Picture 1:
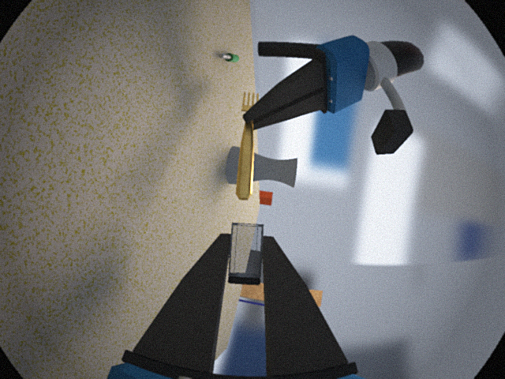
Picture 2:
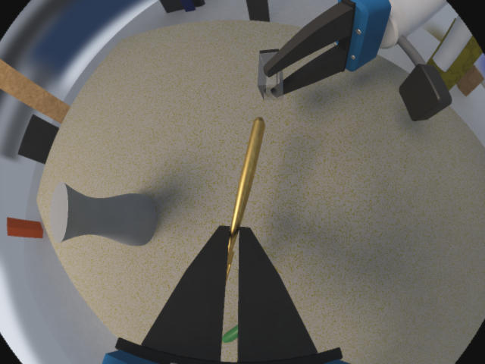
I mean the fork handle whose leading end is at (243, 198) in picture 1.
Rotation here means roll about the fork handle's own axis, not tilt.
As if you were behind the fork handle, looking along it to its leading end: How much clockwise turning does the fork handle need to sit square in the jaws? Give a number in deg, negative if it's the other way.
24
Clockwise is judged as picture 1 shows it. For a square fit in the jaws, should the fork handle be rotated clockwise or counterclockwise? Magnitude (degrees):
counterclockwise, 24 deg
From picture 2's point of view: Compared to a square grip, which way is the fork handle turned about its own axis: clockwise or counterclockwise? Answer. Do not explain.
counterclockwise
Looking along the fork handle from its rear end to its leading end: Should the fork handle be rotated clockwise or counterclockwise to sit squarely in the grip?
clockwise
